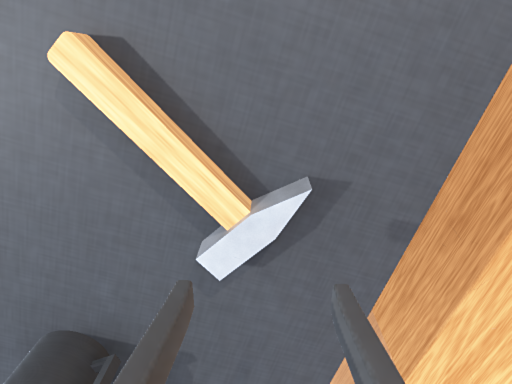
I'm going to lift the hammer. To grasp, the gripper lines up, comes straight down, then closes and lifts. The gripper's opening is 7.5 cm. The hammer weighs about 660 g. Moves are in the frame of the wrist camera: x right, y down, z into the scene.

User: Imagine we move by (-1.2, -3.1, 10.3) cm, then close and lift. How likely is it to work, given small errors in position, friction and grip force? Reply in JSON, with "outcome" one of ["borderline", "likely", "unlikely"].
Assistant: {"outcome": "borderline"}
